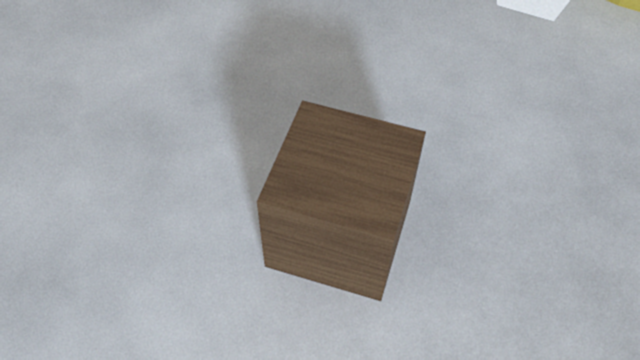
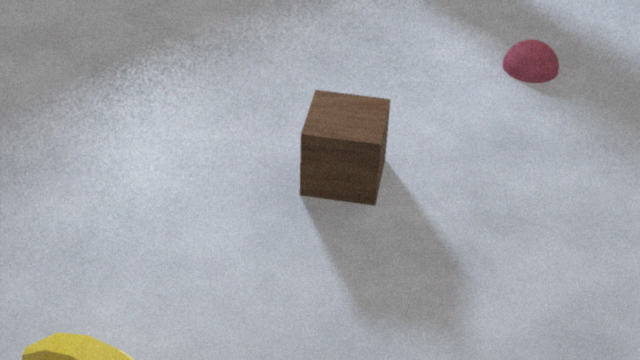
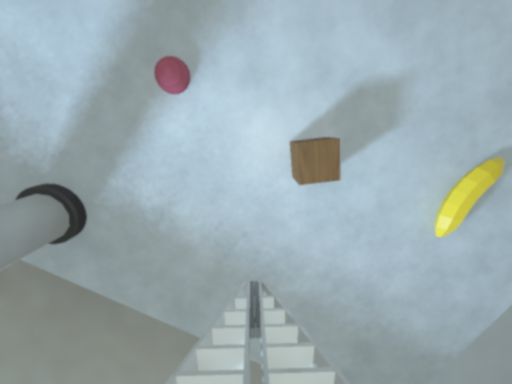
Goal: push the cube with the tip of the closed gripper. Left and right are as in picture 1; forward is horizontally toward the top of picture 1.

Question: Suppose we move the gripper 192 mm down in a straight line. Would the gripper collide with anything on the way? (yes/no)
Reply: no
